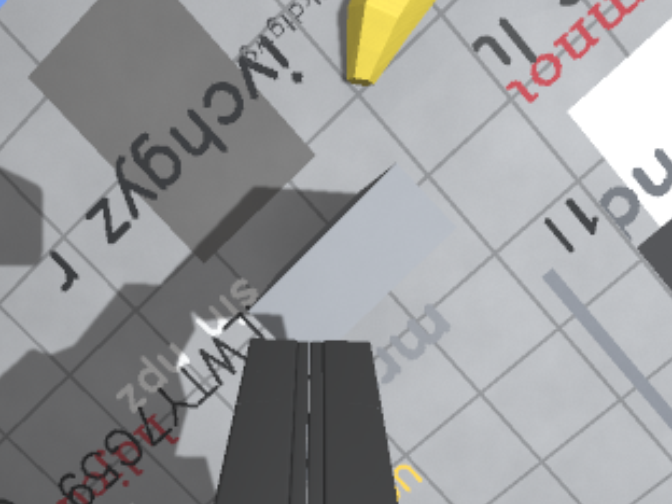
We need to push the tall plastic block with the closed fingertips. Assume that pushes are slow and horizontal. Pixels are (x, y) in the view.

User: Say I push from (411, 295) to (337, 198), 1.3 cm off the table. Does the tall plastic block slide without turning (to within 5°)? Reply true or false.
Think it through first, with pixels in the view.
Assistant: In the view, it goes mostly up.
The center of mass is at (339, 258). Projected to the push's height, it's at (333, 252).
The push's line passes right of the center of mass.
Pushing up, right of the center of mass, turns it counterclockwise.
Answer: false
